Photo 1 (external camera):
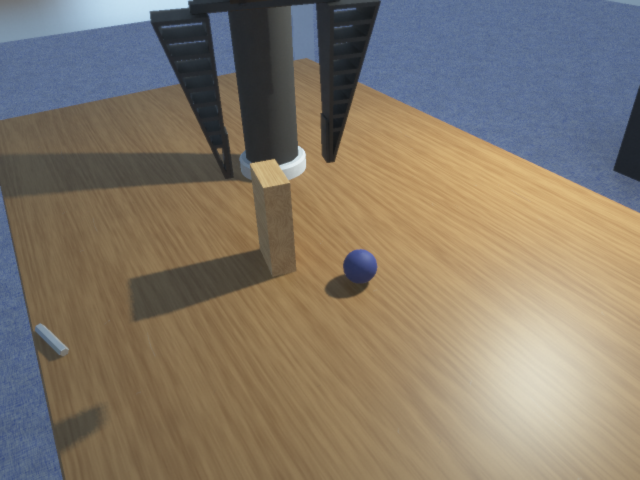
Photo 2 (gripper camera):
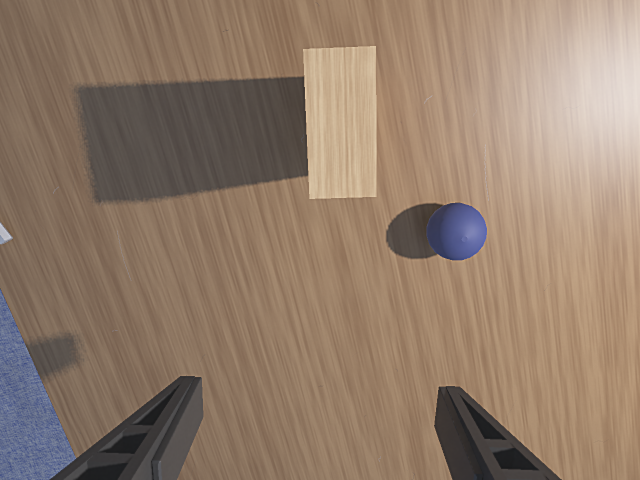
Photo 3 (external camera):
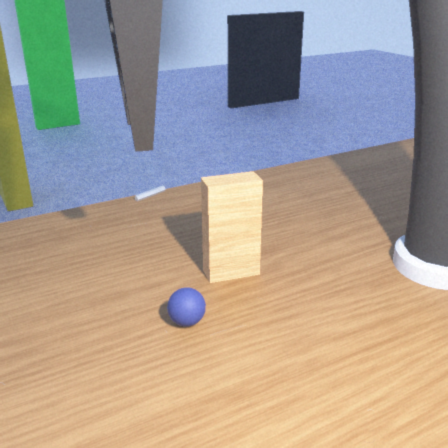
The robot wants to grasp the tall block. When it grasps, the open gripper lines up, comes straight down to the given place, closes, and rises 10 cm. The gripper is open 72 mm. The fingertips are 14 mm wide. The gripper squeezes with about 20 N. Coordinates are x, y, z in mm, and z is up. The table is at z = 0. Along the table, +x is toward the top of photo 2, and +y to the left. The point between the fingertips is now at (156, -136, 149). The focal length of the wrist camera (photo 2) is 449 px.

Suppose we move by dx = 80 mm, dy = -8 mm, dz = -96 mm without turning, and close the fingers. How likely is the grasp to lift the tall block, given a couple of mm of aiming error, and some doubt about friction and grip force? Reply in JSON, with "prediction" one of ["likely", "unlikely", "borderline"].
{"prediction": "likely"}

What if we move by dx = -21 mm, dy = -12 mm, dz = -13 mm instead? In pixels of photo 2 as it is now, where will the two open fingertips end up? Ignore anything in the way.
(251, 426) and (457, 435)

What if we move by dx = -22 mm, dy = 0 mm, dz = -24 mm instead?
(224, 409) and (417, 417)

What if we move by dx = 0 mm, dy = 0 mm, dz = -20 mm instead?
(217, 362) and (422, 370)

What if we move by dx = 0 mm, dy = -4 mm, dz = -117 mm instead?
(267, 272) and (396, 276)
